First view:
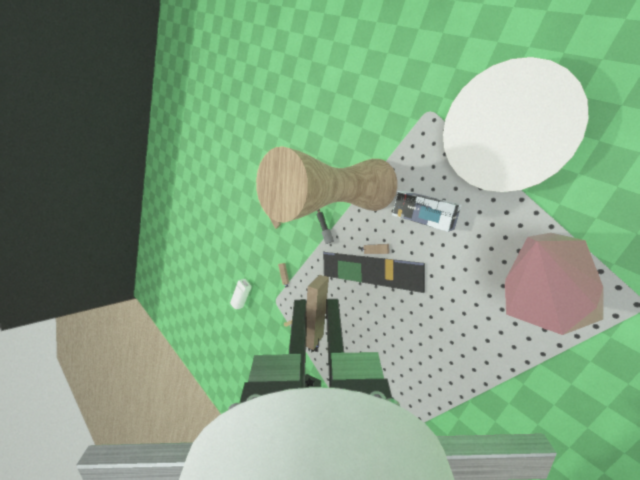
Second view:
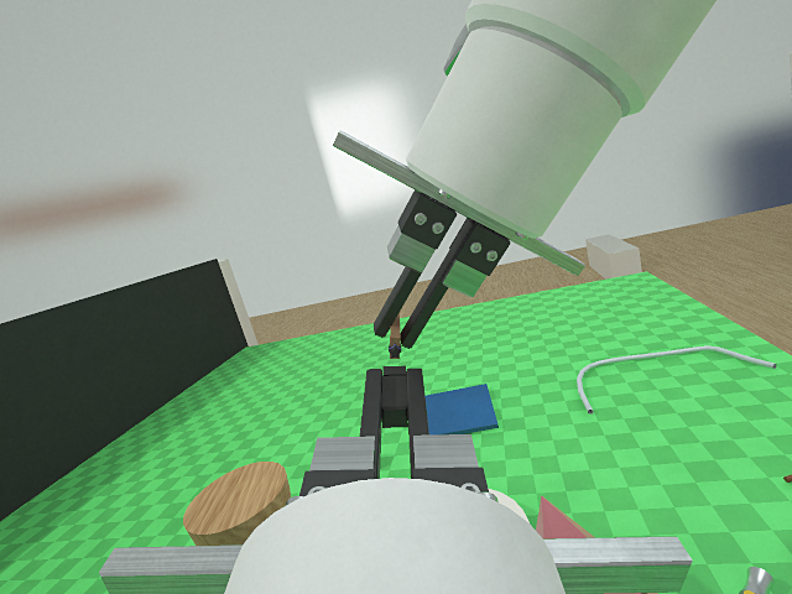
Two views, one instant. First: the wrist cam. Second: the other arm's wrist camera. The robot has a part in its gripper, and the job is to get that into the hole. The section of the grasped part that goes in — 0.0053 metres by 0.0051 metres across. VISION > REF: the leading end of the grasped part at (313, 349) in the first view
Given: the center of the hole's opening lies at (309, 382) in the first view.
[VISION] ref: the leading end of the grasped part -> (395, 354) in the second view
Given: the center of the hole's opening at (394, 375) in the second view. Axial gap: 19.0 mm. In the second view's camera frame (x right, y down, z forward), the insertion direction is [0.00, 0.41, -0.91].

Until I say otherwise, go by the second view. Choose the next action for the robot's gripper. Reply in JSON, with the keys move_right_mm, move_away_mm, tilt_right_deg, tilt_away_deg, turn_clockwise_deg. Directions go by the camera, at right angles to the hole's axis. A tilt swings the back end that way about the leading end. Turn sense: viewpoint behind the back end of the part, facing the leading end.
{"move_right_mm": -0.1, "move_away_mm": -2.6, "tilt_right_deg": 0, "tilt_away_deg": -2, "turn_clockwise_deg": 2}
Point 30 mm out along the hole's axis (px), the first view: (311, 333)
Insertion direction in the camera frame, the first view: [-0.05, 0.90, 0.44]
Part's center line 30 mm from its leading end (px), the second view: (394, 322)
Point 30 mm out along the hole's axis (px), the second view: (394, 335)
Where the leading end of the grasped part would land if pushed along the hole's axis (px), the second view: (395, 381)
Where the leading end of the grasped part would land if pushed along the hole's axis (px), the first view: (312, 378)

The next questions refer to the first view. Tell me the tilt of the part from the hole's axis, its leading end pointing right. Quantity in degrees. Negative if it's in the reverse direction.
-1
